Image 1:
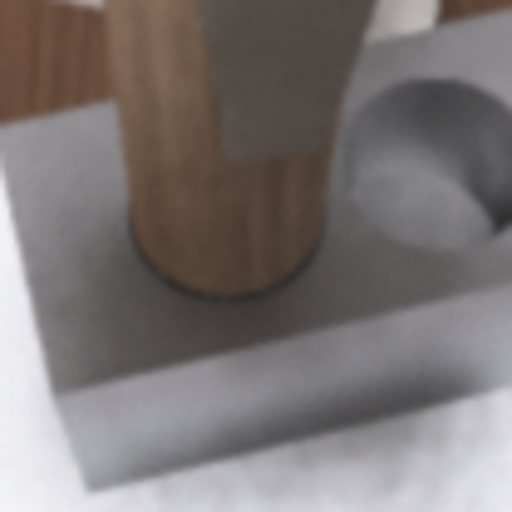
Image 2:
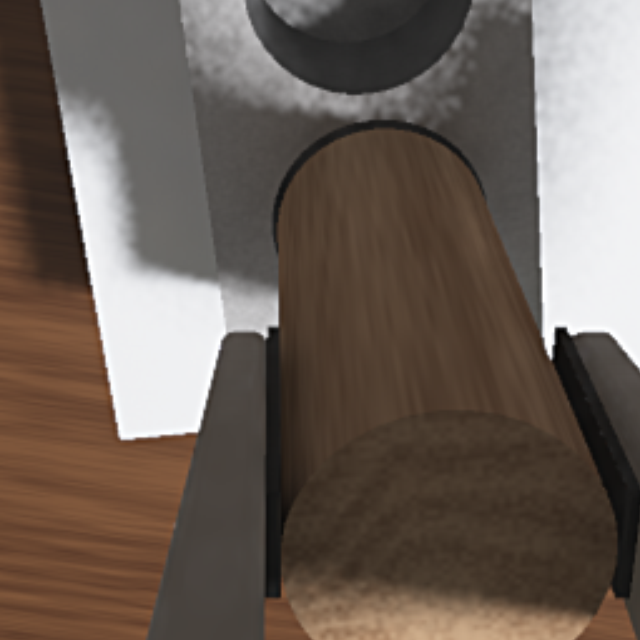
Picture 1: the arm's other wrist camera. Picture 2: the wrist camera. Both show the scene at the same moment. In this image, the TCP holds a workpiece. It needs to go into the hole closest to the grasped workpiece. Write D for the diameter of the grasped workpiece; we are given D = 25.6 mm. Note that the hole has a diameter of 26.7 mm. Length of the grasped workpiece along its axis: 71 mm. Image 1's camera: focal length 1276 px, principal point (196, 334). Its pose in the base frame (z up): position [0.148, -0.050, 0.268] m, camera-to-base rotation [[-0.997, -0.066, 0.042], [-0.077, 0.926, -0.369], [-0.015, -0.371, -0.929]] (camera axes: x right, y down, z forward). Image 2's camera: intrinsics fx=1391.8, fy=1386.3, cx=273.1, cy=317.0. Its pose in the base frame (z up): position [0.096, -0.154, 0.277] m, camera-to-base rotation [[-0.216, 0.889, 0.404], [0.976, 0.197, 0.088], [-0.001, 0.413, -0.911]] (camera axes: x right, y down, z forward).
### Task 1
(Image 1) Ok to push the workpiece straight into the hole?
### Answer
Yes. It's lined up and straight, so guide it straight in.
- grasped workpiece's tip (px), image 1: (227, 205)
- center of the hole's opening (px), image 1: (226, 211)
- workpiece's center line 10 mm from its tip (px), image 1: (227, 168)
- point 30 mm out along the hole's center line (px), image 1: (228, 88)
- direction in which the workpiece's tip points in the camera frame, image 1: [0.01, 0.37, 0.93]
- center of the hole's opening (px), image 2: (379, 223)
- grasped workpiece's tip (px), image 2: (382, 229)
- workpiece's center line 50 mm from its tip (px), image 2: (422, 426)
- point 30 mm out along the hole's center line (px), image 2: (399, 324)
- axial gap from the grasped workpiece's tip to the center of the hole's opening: 2.1 mm
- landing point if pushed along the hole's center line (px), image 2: (381, 223)
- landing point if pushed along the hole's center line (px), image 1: (227, 213)
